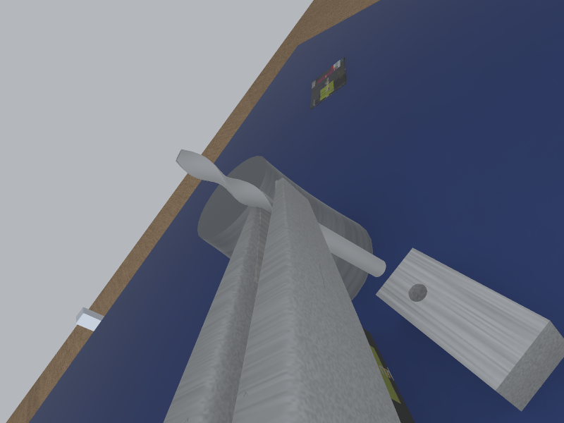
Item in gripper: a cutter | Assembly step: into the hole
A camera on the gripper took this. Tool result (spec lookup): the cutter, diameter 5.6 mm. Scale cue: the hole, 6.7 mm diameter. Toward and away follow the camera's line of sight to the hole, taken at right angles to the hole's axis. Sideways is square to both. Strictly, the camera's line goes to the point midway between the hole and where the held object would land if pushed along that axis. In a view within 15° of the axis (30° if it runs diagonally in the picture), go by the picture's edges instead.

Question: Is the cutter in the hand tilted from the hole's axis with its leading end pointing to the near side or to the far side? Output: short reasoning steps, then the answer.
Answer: If it were straight, the cutter would be seen about 44° from end-on
It's seen about 49° from end-on
Its back end leans 49 - 44 = 5° to the far side, so its leading end points to the near side
Answer: near side

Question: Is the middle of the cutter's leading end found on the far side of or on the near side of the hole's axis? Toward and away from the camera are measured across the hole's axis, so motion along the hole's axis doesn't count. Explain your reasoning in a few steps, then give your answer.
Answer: Leading end at (380, 269), hole at (417, 292)
Gap along the axis ≈ 21.8 mm
Pushed straight in, it lands at (415, 300)
Its miss has a component of 3.3 px to the near side
Scale that way ≈ 2.57 px/mm
Offset = 3.3 / 2.57 = 1.3 mm
Answer: near side

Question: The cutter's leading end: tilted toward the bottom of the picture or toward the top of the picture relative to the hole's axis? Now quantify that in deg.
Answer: 9 degrees up

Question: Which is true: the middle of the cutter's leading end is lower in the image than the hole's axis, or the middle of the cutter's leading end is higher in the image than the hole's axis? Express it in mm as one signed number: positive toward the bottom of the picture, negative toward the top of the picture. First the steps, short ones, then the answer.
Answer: Leading end at (380, 269), hole at (417, 292)
Gap along the axis ≈ 21.8 mm
Pushed straight in, it lands at (415, 300)
Its miss has a component of 7.2 px toward the bottom of the picture
Scale that way ≈ 2.95 px/mm
Offset = 7.2 / 2.95 = 2.4 mm
Answer: 2.4

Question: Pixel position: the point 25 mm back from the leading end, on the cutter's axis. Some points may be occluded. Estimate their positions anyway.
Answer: (318, 234)

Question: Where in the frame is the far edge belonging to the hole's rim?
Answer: (411, 287)

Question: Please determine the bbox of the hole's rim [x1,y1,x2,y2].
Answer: [408, 283, 427, 301]

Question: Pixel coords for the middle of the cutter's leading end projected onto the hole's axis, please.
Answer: (383, 261)
